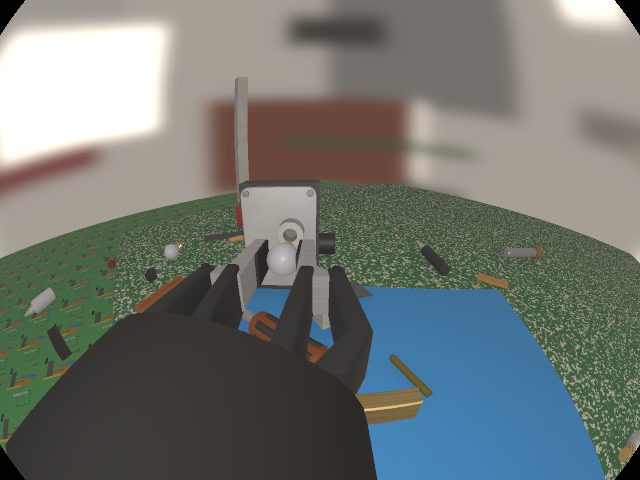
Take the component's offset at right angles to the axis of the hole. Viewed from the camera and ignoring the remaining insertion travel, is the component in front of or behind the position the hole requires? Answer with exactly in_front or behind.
behind
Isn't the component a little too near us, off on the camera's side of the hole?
No
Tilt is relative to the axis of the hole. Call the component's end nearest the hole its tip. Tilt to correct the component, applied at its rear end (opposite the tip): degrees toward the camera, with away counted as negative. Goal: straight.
-4.7°
